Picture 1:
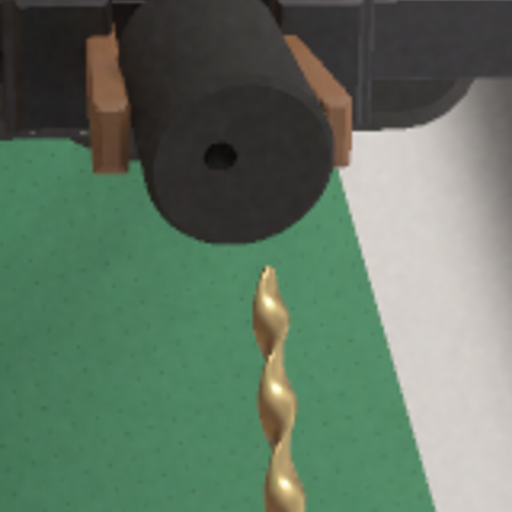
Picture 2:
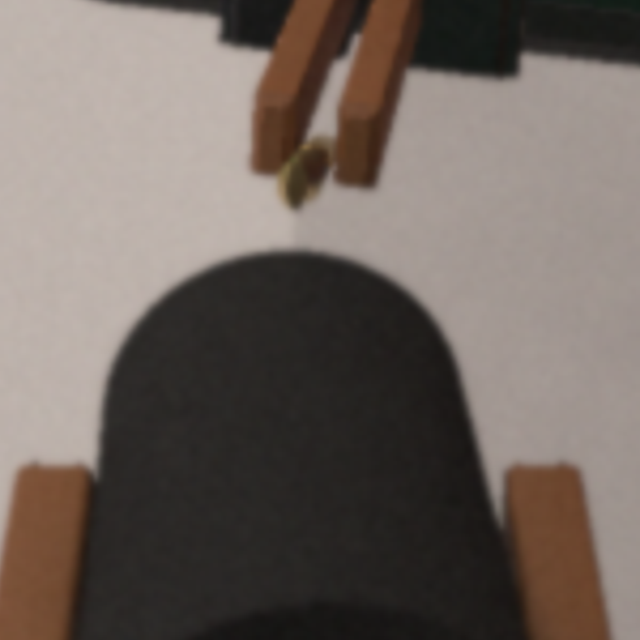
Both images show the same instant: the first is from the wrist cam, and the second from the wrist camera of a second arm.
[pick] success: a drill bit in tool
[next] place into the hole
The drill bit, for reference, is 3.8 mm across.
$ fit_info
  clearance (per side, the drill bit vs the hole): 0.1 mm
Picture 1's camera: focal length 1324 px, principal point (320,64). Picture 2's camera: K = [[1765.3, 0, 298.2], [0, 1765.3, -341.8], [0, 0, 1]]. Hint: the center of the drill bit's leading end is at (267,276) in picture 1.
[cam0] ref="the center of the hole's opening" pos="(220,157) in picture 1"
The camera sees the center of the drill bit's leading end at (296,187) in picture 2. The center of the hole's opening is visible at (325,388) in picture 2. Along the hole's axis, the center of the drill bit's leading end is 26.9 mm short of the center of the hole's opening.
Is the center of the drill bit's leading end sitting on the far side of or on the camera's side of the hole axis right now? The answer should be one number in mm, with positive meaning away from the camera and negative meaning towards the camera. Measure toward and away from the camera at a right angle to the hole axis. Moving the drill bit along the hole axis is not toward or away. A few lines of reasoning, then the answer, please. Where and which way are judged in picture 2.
Picture 2: leading end at (296,187), hole at (325,388)
Picture 1: leading end at (267,276), hole at (220,157)
Let g be the gap along the axis, d the offset away from picture 2's camera, and s the offset to the right in picture 2
s ≈ -0.3 mm
In picture 2 it looks 15.1 mm out along the axis: 0.54 g - 0.84 d = 15.1
In picture 1 it looks 13.1 mm out along the axis: 0.5 g + 0.78 d - 0.37 s = 13.1
Solving: g = 27.0 mm, d = -0.6 mm
=> -0.6
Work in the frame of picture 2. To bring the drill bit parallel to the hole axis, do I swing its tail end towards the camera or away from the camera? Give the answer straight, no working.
Towards
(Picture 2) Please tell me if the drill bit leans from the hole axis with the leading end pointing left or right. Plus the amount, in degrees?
Left, 3 degrees
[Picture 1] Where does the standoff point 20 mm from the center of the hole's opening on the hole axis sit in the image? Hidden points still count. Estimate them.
(251,245)
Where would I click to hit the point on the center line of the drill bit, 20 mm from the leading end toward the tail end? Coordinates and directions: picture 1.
(281,459)
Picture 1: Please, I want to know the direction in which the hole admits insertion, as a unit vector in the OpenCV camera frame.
[-0.23, -0.41, 0.88]
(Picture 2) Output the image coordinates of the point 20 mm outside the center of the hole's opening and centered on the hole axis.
(306,235)
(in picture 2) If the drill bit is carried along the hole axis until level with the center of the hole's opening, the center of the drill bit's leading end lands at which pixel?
(319,381)
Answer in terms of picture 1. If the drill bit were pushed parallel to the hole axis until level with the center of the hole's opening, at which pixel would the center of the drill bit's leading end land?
(223,153)
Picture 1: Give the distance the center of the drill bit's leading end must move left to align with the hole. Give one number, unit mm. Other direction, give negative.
0.5
